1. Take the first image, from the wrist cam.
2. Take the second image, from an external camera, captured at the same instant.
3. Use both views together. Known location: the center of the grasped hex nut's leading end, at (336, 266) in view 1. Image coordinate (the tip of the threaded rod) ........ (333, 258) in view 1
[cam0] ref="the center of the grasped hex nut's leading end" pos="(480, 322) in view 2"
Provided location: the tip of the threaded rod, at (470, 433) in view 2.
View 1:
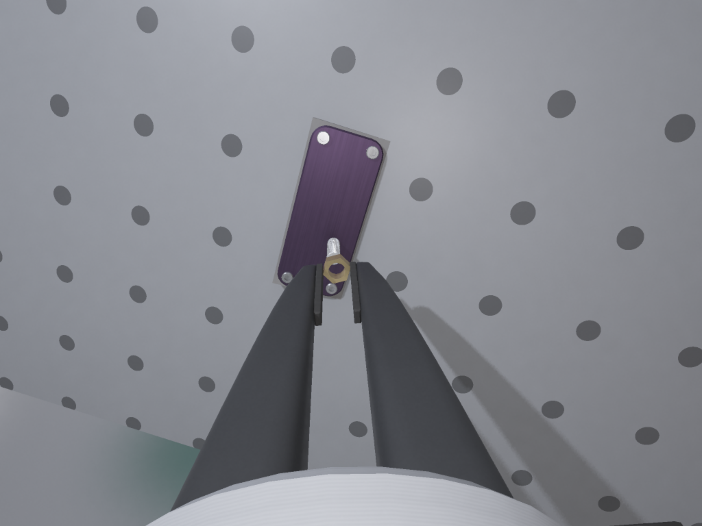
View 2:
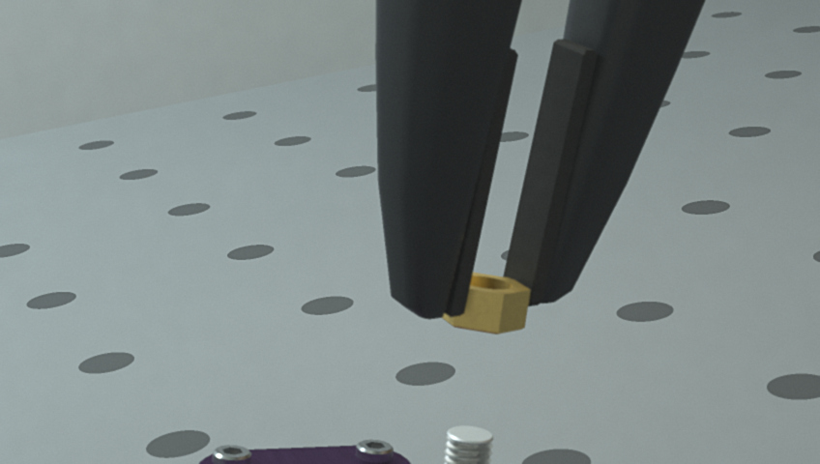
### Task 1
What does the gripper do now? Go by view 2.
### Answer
Shift the grasped hex nut 2.2 mm nearer to the camera. Then push it straight on.
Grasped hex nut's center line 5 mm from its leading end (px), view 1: (336, 270)
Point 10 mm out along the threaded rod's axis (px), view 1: (333, 267)
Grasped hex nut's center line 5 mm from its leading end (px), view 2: (485, 283)
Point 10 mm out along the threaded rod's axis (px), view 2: (478, 356)
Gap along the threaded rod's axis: 13.7 mm
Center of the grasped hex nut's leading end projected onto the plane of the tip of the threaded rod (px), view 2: (468, 427)
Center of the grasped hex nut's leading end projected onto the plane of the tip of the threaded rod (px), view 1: (336, 254)
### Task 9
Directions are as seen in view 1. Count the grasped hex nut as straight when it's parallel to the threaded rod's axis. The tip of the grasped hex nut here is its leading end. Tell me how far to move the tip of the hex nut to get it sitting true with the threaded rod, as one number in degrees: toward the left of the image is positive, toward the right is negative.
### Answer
-2°
